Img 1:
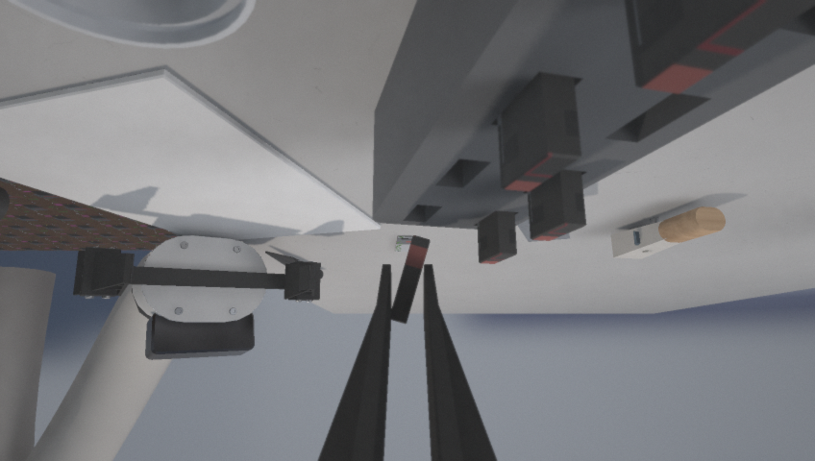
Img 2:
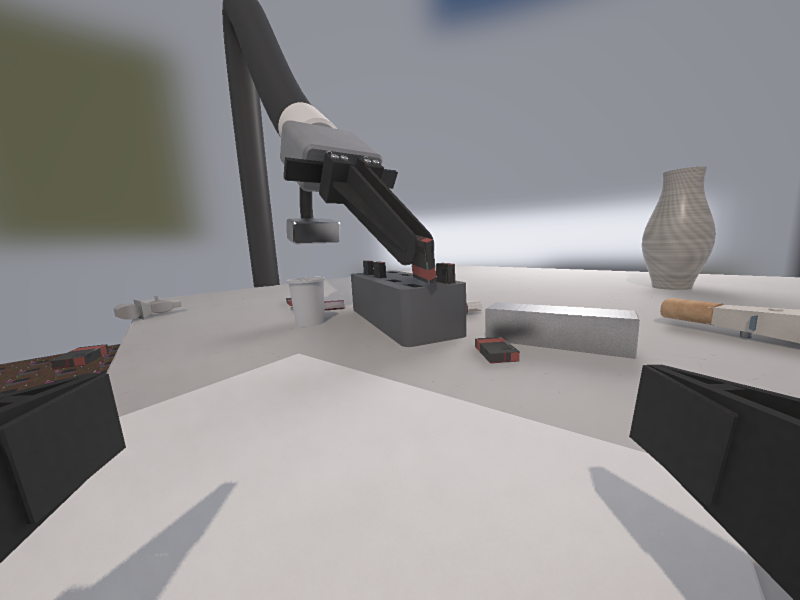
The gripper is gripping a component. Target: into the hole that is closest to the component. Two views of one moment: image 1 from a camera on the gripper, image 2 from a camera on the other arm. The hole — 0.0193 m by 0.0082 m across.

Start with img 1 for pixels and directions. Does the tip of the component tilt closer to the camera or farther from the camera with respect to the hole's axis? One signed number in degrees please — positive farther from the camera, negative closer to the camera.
-13
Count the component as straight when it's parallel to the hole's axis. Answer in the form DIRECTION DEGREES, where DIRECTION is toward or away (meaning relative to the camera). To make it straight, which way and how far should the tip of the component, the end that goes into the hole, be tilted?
away 13
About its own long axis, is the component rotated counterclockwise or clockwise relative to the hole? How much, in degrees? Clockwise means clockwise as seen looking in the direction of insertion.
counterclockwise, 14 degrees
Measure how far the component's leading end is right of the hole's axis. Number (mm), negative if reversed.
0.0
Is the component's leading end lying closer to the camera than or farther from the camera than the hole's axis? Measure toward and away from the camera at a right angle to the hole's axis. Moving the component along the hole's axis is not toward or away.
farther
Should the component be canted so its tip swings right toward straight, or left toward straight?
Left
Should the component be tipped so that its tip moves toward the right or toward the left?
Its tip should move toward the left.
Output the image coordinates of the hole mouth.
(421, 213)
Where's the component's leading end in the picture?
(421, 237)
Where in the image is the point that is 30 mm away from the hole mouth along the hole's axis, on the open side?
(422, 305)
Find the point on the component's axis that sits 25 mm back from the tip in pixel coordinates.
(402, 305)
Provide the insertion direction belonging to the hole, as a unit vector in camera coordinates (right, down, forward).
[0.00, -0.97, 0.25]
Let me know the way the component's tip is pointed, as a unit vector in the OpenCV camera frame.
[0.28, -0.96, 0.02]
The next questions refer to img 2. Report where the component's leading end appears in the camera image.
(424, 279)
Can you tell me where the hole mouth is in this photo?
(413, 285)
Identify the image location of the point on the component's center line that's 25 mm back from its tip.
(420, 244)
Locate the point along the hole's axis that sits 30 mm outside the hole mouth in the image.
(411, 242)
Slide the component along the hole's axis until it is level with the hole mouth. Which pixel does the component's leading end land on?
(424, 286)
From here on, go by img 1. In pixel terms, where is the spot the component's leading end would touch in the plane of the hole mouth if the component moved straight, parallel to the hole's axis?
(421, 223)
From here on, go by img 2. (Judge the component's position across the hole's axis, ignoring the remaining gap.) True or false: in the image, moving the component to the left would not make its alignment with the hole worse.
True
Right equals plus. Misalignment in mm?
7.9 mm
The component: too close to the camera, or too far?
Too close
